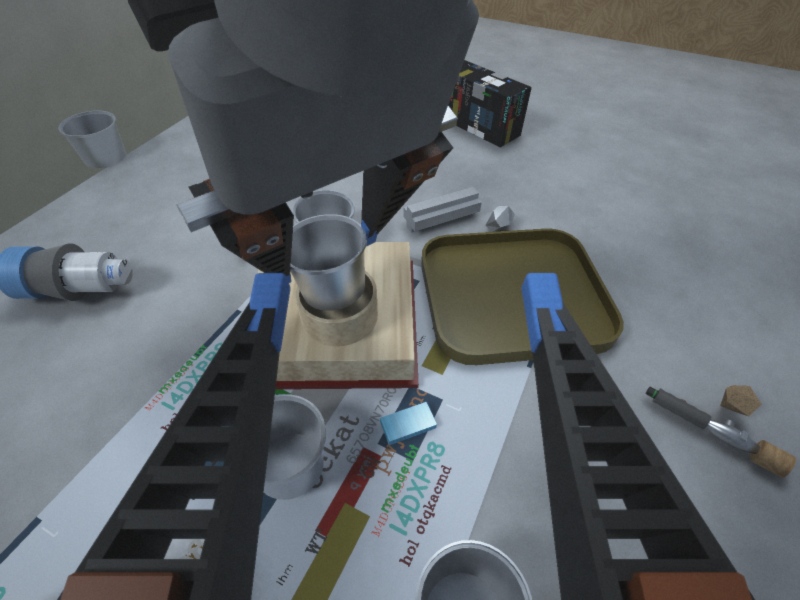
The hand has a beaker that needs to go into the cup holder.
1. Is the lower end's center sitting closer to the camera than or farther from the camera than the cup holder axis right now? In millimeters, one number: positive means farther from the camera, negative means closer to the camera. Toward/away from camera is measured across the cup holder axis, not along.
+2

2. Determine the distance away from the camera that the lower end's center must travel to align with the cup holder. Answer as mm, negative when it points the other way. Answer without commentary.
-2

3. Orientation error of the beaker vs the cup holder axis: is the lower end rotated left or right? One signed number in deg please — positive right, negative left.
+4.0

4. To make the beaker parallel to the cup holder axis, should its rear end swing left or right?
Right

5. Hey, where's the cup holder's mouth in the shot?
(336, 291)

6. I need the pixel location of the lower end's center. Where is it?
(333, 286)

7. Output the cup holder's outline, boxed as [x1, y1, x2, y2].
[299, 265, 372, 319]

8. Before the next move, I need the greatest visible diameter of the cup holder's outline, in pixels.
74

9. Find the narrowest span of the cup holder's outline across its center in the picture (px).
54

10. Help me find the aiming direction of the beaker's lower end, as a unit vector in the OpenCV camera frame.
[0.05, 0.67, 0.74]

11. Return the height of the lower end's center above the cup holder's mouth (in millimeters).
2

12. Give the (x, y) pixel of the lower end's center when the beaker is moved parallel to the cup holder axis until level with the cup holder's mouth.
(334, 288)

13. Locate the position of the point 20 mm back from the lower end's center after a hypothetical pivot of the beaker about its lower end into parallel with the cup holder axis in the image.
(330, 263)
